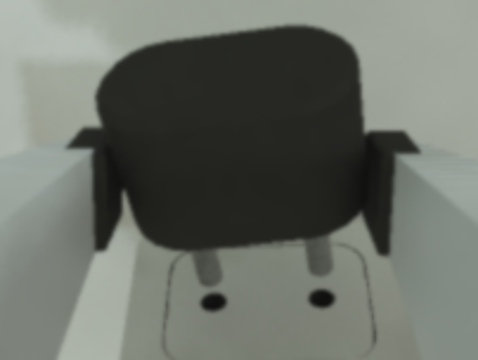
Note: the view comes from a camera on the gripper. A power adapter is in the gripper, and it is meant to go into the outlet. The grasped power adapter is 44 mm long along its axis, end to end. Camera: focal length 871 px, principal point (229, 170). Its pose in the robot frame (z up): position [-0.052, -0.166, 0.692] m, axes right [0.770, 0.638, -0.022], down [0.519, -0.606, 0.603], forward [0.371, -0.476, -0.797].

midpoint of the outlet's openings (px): (267, 300)
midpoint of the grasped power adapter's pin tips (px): (265, 273)
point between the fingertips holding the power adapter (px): (242, 173)
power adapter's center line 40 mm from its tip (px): (228, 91)
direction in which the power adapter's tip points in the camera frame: [0.16, 0.72, 0.68]
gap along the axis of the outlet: 6 mm
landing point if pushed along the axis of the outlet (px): (267, 300)
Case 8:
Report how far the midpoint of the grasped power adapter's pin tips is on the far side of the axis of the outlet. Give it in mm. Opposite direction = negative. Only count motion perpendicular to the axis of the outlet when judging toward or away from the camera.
0
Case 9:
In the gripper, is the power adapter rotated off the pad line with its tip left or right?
right
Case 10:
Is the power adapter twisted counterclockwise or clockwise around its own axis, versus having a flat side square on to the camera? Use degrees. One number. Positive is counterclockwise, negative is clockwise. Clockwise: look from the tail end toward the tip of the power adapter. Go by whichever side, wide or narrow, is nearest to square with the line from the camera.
-8
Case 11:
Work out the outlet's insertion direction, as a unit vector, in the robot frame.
[0.69, -0.72, 0.00]
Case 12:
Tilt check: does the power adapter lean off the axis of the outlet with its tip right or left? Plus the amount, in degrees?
right, 5°
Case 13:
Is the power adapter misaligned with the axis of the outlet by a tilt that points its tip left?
no
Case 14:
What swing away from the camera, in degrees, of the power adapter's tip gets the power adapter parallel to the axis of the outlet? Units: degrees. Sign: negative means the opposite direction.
-6
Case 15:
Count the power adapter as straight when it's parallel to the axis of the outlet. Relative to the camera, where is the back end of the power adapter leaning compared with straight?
Toward the camera
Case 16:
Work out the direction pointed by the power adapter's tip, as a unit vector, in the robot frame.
[0.75, -0.66, -0.11]
